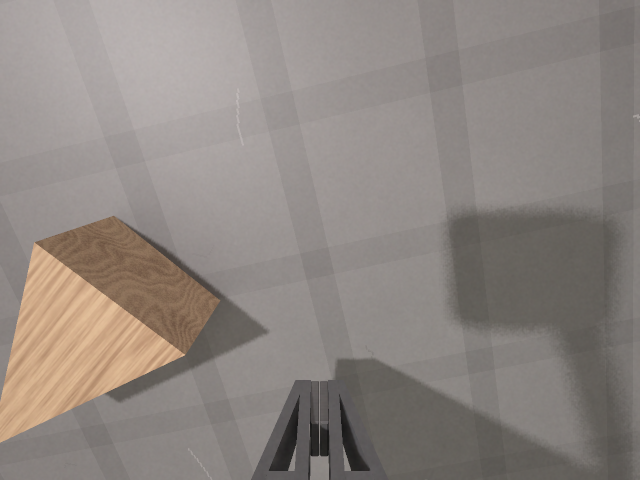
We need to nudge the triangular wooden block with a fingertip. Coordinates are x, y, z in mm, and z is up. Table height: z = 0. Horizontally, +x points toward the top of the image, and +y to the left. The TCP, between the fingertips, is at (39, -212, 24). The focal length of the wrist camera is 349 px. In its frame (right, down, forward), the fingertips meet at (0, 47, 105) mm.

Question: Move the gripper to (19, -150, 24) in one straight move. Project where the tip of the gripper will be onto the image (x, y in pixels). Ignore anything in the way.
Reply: (122, 452)

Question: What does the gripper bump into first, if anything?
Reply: Nothing
